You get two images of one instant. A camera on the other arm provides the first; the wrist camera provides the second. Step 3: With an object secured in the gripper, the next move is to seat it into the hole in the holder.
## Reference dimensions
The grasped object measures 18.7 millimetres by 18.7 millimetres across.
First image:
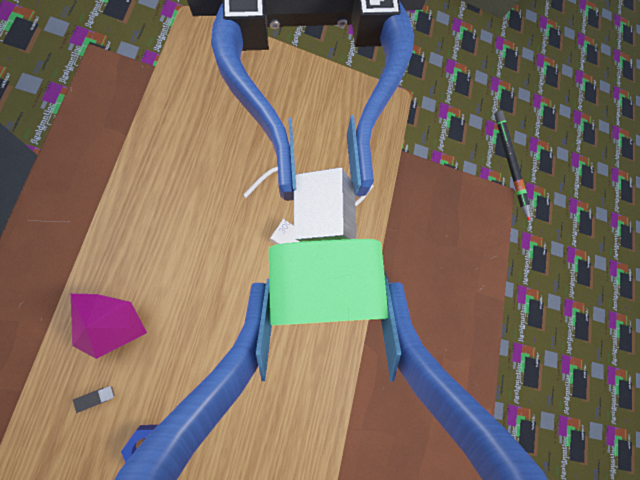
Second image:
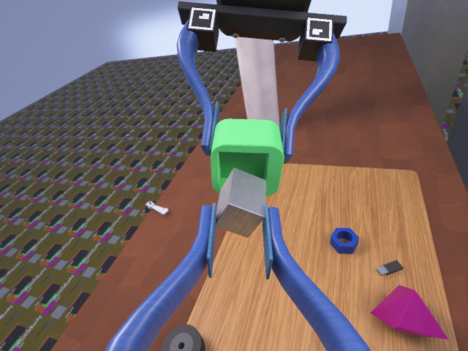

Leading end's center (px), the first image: (326, 242)
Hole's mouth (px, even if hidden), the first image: (328, 250)
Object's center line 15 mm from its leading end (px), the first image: (326, 205)
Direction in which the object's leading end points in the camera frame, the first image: [0.01, 0.98, -0.22]
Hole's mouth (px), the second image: (242, 172)
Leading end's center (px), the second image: (242, 185)
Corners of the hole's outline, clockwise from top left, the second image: (218, 152), (268, 154), (264, 190), (219, 188)
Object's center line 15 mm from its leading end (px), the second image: (240, 205)
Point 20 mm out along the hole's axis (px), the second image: (242, 198)
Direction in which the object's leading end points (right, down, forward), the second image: [0.09, -0.65, 0.75]
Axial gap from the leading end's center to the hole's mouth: 4.2 mm
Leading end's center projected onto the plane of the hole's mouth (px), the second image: (242, 179)
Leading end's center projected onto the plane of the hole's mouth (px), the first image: (327, 253)
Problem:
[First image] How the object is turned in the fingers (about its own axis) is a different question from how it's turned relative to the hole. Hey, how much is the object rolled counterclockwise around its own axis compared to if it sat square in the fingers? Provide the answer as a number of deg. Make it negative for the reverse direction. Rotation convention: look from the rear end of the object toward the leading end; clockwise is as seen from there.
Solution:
-23
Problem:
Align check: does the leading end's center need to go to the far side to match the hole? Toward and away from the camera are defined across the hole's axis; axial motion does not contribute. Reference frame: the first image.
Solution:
No
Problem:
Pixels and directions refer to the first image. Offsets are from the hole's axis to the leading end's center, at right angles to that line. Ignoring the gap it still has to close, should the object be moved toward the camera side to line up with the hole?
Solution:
Yes
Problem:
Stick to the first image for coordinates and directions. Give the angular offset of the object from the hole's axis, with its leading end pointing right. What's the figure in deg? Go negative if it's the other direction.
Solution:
-3
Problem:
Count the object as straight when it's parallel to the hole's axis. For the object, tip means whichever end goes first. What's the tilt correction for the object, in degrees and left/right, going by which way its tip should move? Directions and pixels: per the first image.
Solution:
3° right
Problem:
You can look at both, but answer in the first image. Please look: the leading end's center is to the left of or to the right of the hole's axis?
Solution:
Left
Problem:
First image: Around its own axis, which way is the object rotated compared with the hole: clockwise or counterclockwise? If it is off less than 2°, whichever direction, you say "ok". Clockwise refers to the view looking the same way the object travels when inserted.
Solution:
Clockwise
